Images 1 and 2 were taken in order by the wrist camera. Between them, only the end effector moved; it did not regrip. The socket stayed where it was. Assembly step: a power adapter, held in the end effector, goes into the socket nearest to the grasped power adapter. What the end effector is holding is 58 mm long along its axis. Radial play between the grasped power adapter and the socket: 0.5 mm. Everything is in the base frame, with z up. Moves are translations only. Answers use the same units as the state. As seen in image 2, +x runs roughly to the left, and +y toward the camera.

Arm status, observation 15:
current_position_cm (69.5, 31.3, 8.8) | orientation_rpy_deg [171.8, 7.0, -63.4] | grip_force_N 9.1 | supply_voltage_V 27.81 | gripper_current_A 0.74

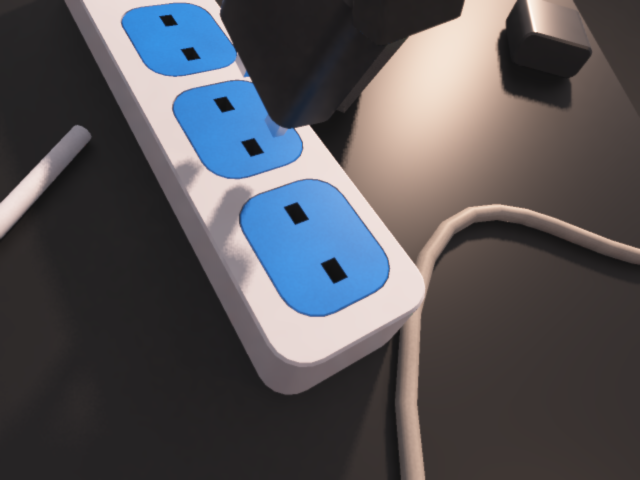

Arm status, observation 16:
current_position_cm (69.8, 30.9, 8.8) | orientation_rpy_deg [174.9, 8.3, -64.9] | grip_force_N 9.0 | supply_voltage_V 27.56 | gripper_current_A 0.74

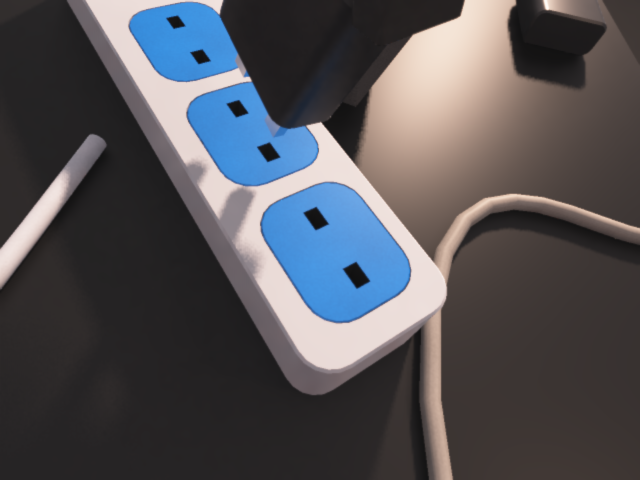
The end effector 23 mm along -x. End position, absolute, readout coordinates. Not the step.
(67.5, 30.9, 8.8)
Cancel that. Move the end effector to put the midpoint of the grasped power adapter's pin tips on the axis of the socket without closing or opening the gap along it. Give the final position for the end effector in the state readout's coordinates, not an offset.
(70.0, 30.9, 8.8)
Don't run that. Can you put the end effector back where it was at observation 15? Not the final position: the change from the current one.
(-0.3, 0.4, 0.0)
